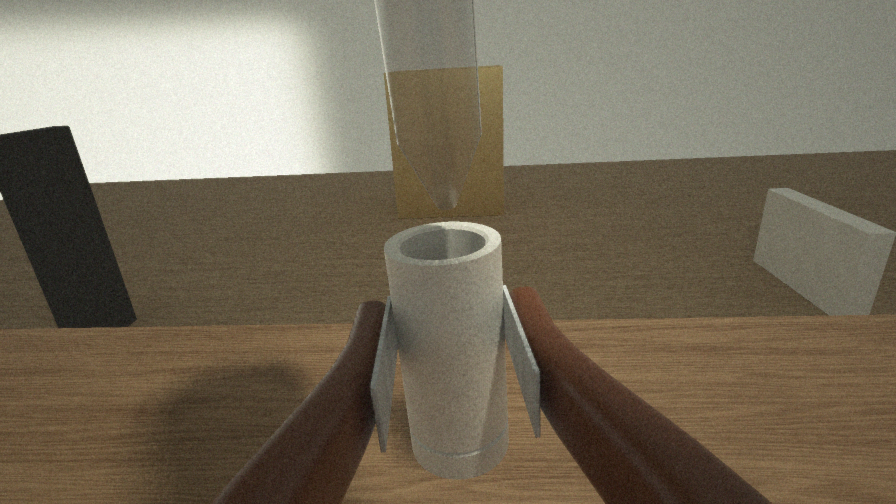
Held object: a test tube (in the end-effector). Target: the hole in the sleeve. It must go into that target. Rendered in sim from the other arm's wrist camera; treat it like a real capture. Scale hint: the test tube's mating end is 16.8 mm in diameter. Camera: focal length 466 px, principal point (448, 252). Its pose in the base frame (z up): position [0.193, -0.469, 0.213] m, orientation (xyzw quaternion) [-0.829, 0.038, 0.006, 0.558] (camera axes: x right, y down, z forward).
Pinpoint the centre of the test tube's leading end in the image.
(446, 205)
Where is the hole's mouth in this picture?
(442, 241)
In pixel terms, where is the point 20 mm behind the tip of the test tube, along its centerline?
(436, 111)
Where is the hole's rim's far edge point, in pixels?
(441, 226)
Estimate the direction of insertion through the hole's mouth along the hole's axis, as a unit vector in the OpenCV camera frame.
[0.08, 0.92, 0.38]
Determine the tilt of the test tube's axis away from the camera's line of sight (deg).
64
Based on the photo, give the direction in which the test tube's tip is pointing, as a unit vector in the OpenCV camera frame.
[0.10, 0.84, 0.53]
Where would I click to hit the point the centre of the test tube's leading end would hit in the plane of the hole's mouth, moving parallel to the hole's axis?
(449, 241)
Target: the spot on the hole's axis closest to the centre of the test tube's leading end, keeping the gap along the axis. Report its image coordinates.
(438, 204)
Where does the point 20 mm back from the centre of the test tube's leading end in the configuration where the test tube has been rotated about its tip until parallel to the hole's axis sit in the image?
(438, 108)
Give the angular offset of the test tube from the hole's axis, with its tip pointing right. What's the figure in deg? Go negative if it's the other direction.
1
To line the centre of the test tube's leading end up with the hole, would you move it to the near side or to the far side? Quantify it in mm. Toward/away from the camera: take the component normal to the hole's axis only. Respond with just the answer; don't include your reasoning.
0.8 mm to the far side
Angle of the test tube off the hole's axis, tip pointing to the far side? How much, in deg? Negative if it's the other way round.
9
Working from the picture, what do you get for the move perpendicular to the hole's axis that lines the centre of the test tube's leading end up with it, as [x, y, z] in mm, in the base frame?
[-1.6, 0.9, 0.0]
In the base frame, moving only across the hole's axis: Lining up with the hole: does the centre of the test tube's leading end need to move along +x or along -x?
-x
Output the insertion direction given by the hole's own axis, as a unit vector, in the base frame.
[0.03, 0.01, -1.00]
